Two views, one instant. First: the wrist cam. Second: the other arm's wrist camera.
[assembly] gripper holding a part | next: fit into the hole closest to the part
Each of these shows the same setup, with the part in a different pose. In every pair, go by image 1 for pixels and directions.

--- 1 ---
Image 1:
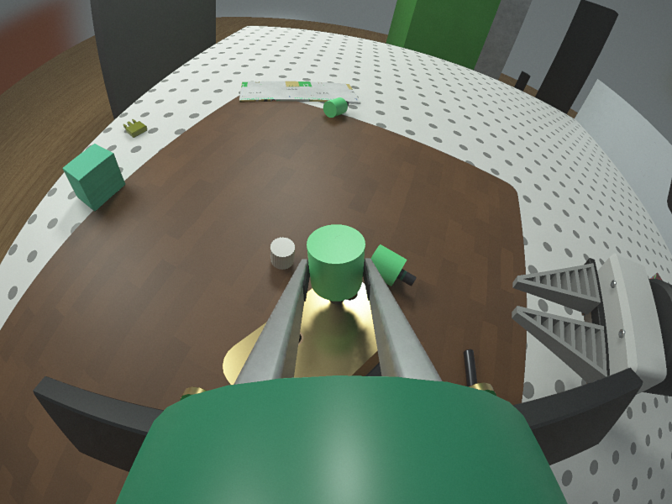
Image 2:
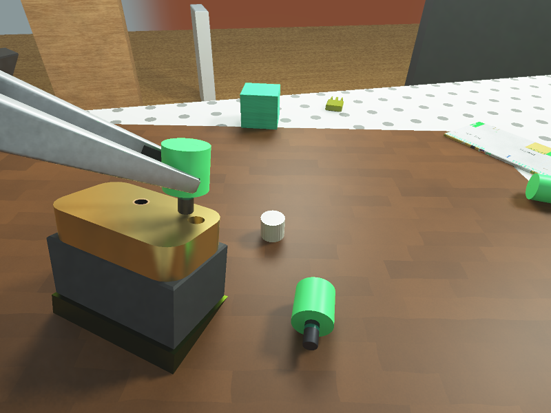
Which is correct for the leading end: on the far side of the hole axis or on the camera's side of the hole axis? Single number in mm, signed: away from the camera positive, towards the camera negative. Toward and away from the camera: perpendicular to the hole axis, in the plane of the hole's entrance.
-4.1
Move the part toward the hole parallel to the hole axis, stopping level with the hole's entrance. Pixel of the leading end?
(336,300)
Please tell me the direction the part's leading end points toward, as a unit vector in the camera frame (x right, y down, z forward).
[0.00, 0.71, 0.70]

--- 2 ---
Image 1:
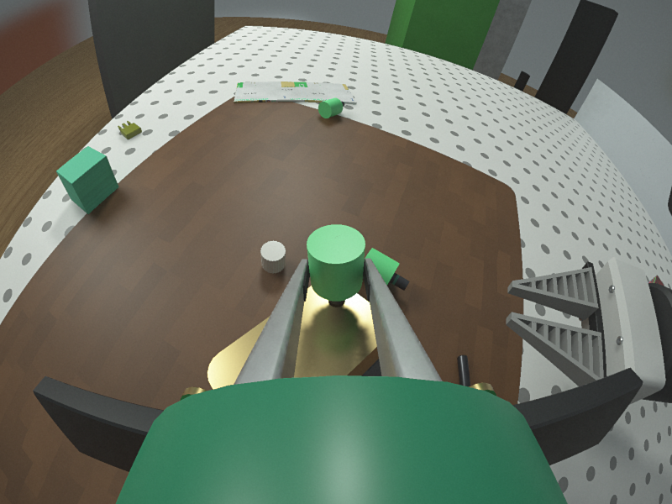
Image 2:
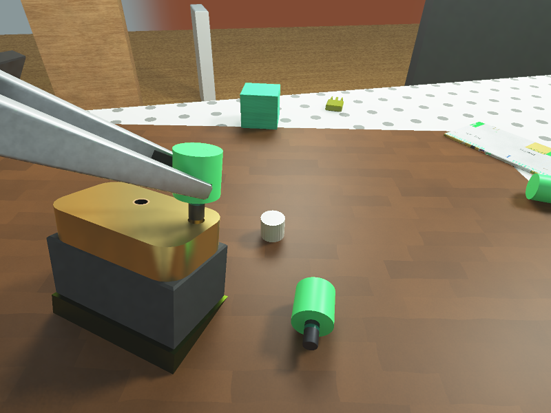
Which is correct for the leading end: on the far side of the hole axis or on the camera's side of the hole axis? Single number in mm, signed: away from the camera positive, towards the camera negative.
0.0
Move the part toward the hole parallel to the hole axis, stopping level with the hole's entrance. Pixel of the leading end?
(336,300)
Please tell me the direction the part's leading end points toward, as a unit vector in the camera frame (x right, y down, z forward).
[0.00, 0.71, 0.70]

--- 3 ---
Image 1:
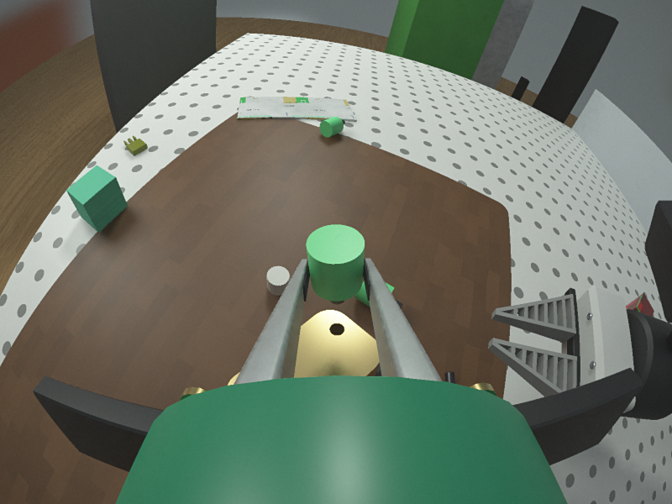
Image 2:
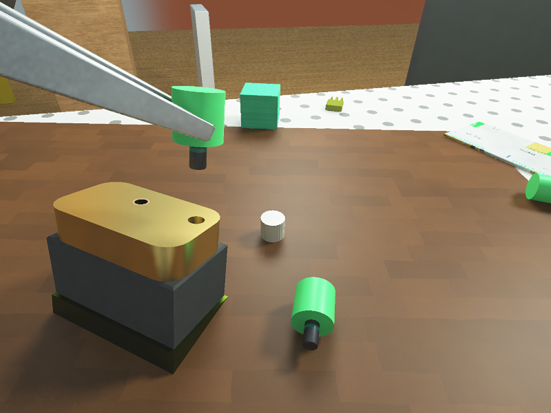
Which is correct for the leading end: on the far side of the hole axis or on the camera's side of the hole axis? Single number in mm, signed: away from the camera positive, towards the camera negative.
0.1
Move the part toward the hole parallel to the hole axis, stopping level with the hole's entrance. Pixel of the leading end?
(337,329)
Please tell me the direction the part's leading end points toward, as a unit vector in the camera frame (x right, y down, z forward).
[0.02, 0.71, 0.70]

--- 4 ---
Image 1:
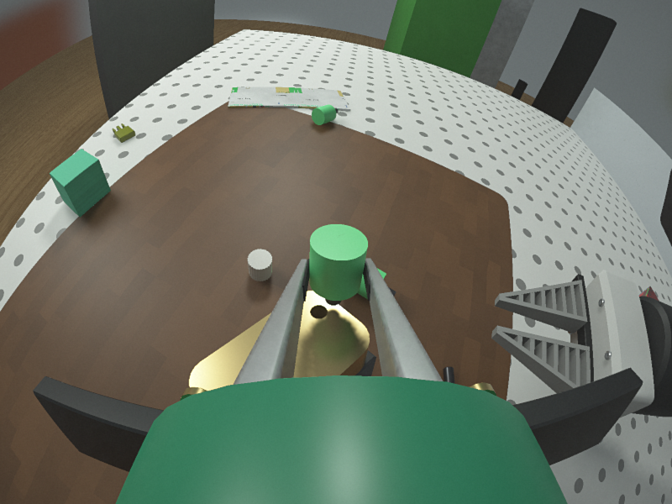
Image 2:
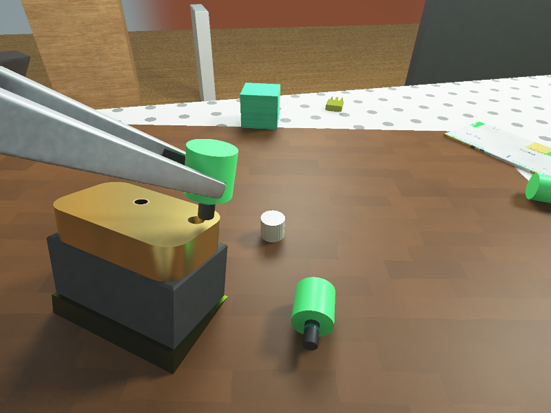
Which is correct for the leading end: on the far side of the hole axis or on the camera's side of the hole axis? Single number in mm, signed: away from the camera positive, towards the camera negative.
2.8
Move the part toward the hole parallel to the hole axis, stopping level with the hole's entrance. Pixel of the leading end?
(333,306)
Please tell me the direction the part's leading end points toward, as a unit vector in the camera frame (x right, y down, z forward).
[-0.08, 0.75, 0.66]

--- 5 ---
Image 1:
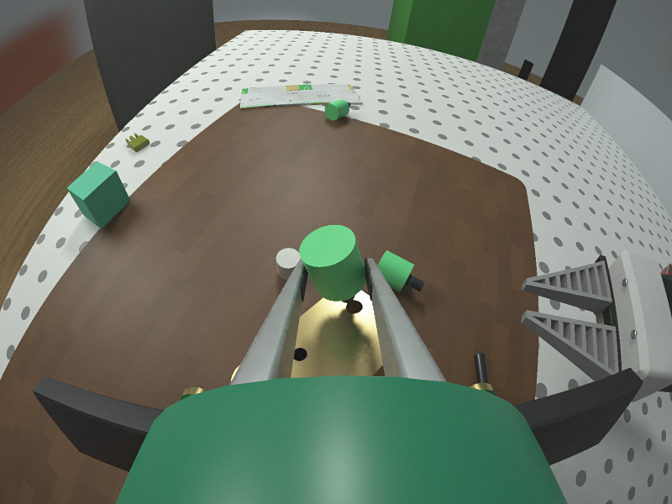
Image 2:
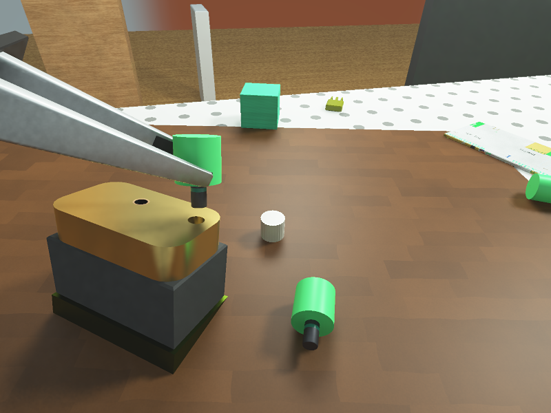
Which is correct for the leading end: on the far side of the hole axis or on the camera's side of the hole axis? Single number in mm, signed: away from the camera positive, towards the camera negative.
1.7
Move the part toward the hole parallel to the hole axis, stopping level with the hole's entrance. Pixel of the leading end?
(347,304)
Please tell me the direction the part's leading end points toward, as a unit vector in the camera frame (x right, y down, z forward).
[0.25, 0.67, 0.70]

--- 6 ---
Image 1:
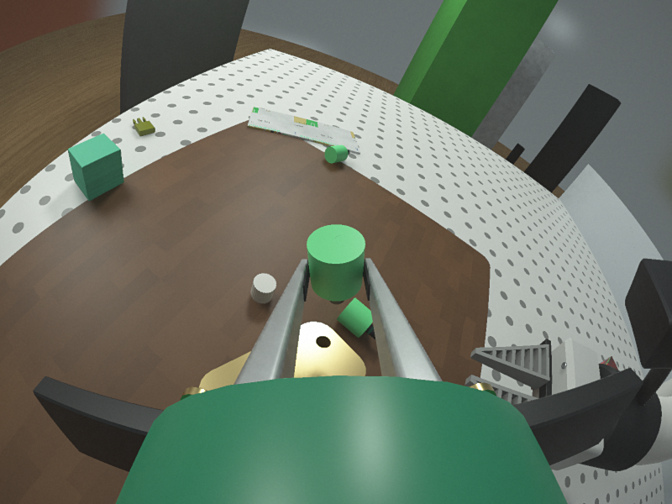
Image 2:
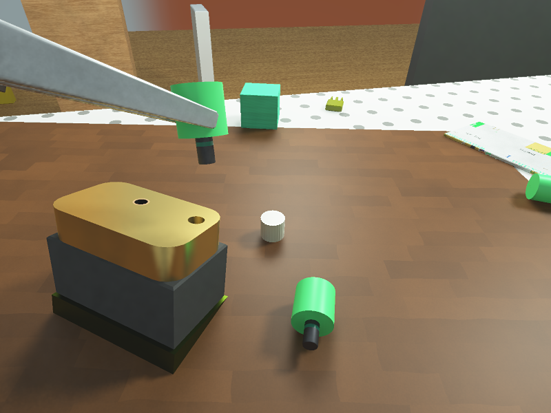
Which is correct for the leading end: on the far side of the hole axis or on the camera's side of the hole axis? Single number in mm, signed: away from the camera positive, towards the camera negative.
4.0
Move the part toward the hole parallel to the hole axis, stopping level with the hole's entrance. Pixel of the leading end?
(325,335)
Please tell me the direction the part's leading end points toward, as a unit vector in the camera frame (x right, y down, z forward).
[0.00, 0.71, 0.70]
